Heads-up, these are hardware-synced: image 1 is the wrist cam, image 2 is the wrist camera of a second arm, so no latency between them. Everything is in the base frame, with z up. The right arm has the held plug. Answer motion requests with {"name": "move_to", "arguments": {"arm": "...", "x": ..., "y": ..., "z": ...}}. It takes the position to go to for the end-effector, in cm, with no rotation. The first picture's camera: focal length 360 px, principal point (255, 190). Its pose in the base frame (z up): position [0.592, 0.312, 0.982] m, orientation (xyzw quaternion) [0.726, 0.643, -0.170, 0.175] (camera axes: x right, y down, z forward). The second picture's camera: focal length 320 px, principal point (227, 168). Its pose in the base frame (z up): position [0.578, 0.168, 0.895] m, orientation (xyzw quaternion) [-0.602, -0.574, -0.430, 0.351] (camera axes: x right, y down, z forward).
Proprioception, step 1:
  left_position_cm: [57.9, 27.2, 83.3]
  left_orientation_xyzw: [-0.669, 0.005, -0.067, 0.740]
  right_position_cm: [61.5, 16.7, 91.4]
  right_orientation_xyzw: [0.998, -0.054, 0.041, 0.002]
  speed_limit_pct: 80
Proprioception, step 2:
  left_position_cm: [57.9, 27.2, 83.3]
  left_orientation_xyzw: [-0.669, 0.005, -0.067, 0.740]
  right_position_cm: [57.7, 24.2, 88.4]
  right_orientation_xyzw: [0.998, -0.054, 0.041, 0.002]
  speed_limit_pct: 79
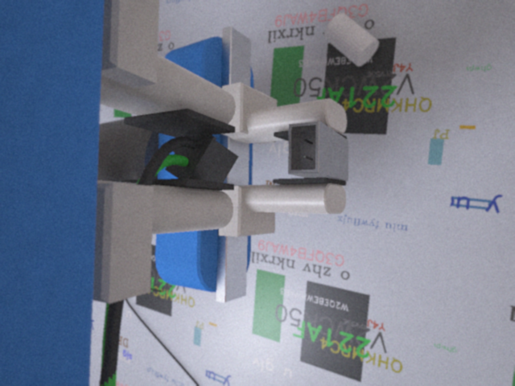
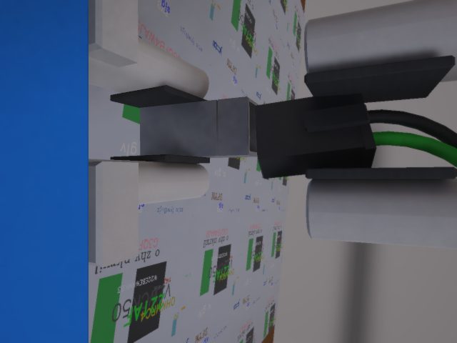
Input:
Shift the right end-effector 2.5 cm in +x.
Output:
{"name": "move_to", "arguments": {"arm": "right", "x": 60.2, "y": 24.2, "z": 88.4}}

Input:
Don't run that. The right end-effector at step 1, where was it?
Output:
[61.5, 16.7, 91.4]

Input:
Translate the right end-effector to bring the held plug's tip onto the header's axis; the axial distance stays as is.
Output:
{"name": "move_to", "arguments": {"arm": "right", "x": 57.2, "y": 27.1, "z": 88.3}}

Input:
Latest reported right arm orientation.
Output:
[0.998, -0.054, 0.041, 0.002]
